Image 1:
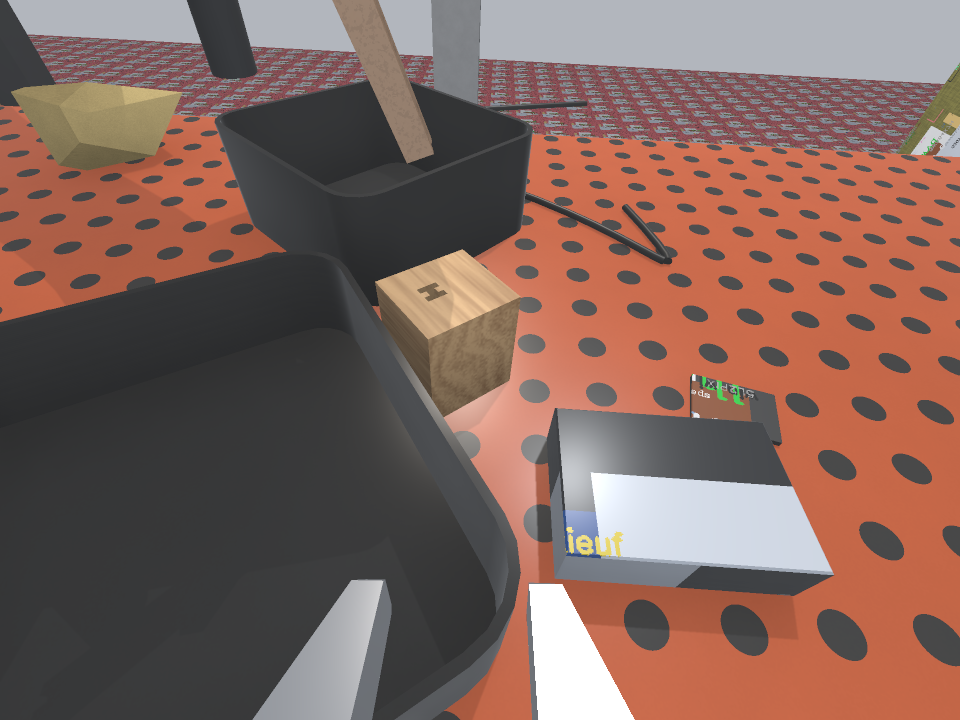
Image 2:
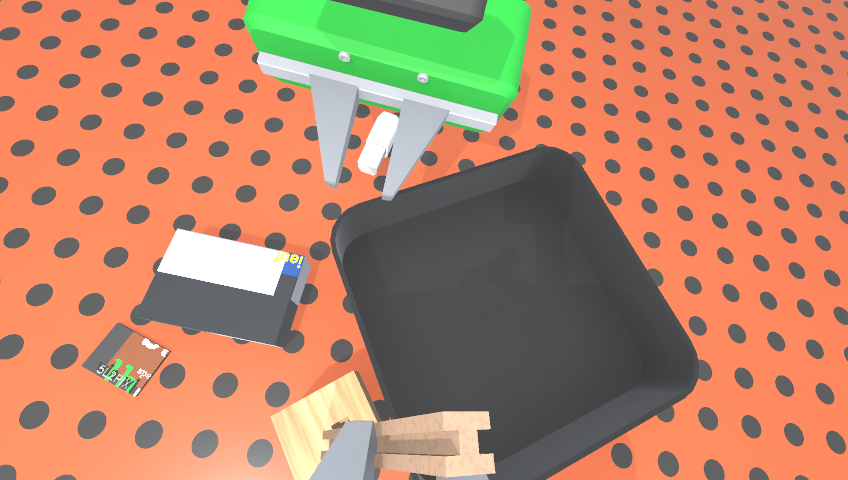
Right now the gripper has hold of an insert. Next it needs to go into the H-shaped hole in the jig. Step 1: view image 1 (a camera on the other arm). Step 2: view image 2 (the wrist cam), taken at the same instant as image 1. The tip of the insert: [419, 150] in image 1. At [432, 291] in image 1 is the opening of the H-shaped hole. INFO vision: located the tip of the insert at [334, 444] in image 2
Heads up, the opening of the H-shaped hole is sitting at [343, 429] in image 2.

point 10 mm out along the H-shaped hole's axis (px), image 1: [430, 266]
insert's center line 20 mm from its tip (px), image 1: [384, 67]
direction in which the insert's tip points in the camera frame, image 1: [0.27, 0.51, 0.82]
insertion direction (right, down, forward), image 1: [-0.04, 0.68, 0.73]
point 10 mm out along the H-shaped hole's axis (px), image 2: [341, 433]
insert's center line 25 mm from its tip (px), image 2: [359, 444]
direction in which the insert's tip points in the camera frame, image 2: [-0.43, 0.45, 0.78]
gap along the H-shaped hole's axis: 46.6 mm
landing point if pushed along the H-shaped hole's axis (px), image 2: [347, 424]
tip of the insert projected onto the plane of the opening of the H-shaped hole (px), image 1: [428, 295]
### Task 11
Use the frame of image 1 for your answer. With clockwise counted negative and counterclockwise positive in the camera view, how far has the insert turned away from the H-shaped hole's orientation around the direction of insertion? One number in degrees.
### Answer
-29°
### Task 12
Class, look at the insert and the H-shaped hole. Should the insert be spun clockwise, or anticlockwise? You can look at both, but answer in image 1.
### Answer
anticlockwise
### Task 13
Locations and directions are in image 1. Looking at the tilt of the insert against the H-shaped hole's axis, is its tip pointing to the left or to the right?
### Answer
right
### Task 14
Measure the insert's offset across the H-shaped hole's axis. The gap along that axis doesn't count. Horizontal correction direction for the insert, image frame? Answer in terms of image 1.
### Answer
right
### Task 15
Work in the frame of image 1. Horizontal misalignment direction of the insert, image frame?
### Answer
left
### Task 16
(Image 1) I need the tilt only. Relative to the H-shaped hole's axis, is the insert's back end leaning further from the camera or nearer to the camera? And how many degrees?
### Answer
9° nearer
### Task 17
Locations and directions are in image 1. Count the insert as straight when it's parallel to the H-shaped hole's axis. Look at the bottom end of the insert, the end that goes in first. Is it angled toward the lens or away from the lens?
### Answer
away
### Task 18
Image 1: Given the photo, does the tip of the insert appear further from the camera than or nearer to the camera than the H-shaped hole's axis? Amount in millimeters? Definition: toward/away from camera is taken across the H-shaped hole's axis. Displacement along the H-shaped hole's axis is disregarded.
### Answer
2.1 mm nearer
